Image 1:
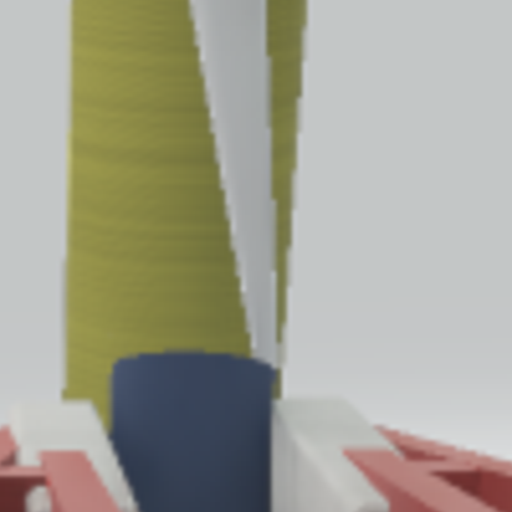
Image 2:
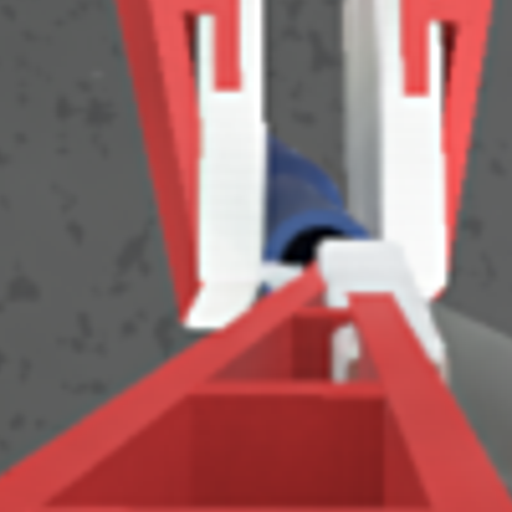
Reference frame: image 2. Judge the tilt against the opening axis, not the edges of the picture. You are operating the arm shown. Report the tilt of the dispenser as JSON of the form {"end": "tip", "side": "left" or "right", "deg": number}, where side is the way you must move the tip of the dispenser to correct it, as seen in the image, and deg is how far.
{"end": "tip", "side": "right", "deg": 8}

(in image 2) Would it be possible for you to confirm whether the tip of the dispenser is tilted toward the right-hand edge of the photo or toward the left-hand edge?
It is tilted toward the left-hand edge.

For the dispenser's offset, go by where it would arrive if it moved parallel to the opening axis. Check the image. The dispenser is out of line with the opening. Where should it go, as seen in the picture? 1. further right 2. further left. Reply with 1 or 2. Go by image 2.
1
